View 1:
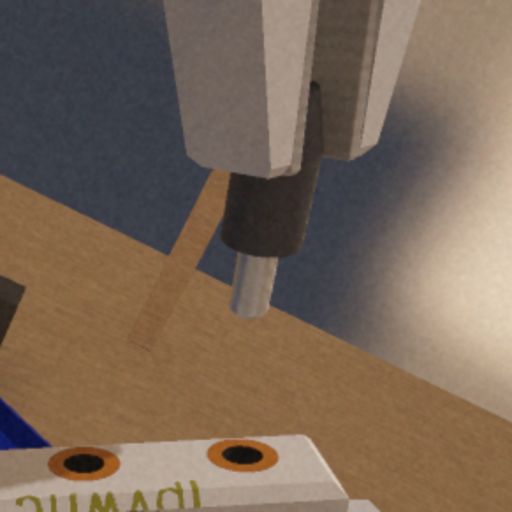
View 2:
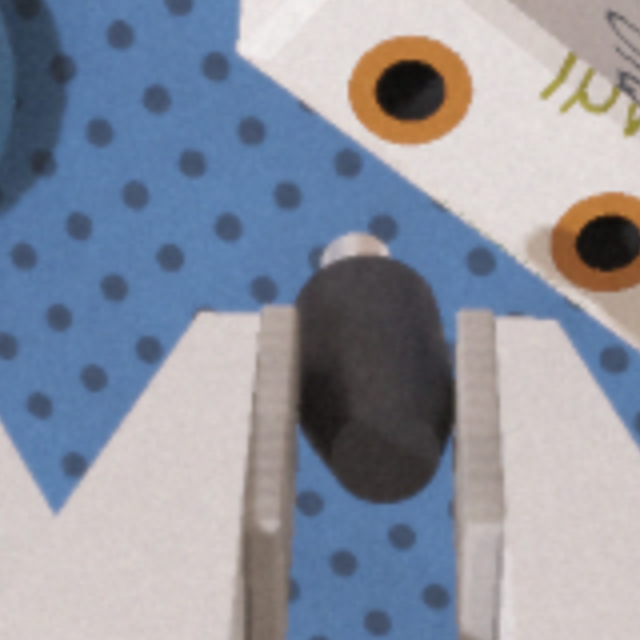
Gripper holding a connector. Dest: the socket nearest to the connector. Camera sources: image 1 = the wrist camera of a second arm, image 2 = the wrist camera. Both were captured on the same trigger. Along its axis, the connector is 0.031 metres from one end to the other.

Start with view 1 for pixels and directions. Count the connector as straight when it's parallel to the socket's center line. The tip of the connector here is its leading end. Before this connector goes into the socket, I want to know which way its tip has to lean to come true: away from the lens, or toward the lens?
Toward the lens
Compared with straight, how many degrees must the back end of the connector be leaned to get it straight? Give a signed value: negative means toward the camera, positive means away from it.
+8°
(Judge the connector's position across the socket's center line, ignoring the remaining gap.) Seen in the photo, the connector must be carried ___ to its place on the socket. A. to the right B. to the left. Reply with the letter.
A
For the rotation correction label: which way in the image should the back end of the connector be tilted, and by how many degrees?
Left, 6°
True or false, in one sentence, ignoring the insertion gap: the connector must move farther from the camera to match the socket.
False, it must not move farther from the camera.
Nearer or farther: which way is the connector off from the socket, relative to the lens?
Farther
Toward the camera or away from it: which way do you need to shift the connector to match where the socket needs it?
Toward
